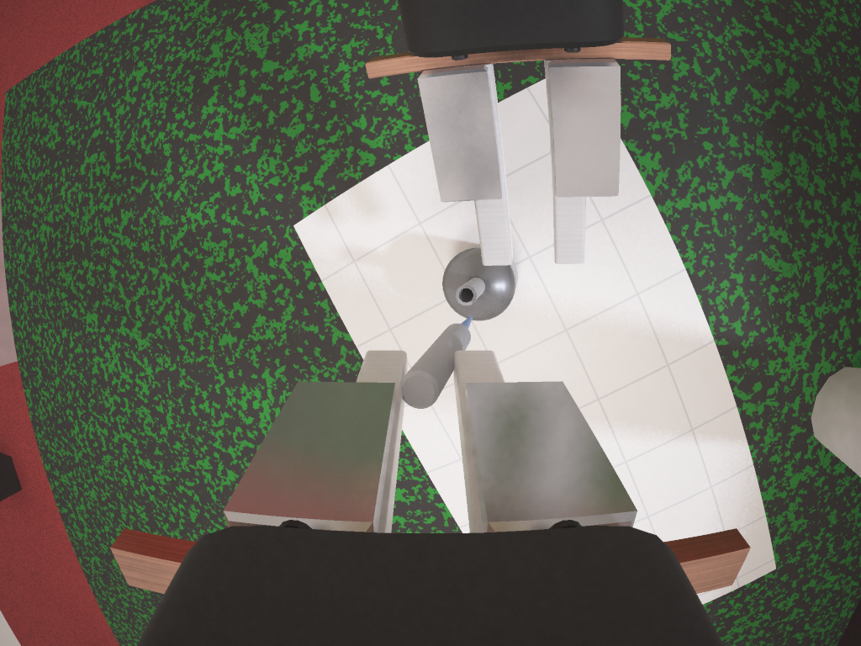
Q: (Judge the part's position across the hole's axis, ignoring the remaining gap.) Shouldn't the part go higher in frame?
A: Yes

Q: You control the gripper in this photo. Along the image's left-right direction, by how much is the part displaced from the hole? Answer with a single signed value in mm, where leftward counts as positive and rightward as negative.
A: -4 mm

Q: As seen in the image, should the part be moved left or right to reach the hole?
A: Left
